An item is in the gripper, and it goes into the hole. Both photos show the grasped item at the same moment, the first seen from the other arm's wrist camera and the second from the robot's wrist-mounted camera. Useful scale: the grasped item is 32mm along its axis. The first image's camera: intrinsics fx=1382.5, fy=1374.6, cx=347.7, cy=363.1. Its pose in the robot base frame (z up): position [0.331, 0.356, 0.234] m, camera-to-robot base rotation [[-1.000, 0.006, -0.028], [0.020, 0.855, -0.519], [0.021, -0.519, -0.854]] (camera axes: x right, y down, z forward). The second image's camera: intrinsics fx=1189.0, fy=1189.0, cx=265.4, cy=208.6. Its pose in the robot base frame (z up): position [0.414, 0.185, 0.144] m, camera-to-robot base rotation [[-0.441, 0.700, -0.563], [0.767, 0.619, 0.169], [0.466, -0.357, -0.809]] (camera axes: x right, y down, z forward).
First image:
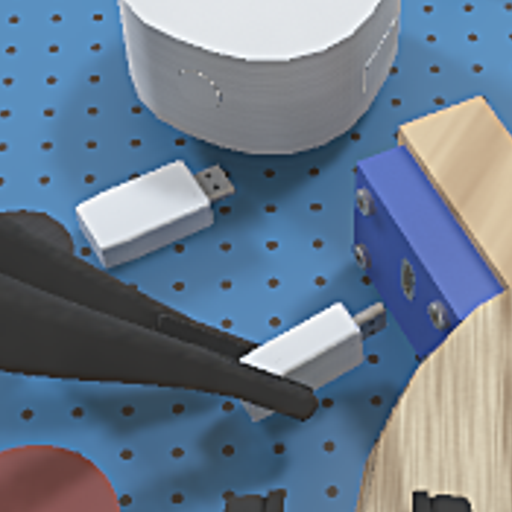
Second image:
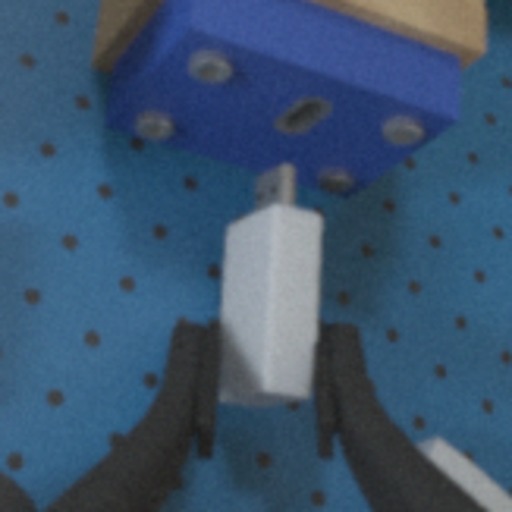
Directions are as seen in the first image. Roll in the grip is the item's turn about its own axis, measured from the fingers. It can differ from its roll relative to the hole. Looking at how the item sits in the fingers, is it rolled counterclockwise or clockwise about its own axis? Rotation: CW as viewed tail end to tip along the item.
clockwise

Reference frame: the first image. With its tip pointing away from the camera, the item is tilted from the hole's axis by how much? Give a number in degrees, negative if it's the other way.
-4

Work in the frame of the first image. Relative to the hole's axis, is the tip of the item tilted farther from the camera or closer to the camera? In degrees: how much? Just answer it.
closer, 4°

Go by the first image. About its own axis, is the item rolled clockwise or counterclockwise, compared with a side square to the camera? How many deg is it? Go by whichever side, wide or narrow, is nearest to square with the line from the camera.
Unclear from this view: probably between 1° counterclockwise and 33° counterclockwise. A closer look or another angle would help.

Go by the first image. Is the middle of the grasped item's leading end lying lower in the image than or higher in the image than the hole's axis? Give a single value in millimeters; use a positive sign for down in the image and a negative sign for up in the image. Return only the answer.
4.4

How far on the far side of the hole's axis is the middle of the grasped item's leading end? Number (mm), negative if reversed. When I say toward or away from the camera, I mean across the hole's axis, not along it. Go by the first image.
6.6

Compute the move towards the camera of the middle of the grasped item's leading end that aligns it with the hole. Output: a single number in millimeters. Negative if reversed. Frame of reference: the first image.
6.6

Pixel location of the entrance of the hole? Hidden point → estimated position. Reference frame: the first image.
x=407, y=279

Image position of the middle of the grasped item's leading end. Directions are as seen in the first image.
x=383, y=314

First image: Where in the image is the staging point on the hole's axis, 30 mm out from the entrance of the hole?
x=263, y=338

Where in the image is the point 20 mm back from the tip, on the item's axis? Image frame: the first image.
x=294, y=365

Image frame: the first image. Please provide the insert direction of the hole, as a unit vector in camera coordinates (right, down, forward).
[0.89, -0.38, 0.25]

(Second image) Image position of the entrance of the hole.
x=302, y=115

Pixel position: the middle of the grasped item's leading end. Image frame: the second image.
x=276, y=172

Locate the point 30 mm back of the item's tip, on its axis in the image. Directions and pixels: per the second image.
x=264, y=387

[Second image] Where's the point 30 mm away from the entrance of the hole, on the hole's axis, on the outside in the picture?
x=290, y=324

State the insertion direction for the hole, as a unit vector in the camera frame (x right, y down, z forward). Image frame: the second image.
[0.06, -0.90, 0.43]

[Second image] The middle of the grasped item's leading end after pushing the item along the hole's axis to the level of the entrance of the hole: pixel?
x=278, y=140

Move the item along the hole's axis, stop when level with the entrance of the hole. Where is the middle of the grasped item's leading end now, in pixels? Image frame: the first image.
x=406, y=304
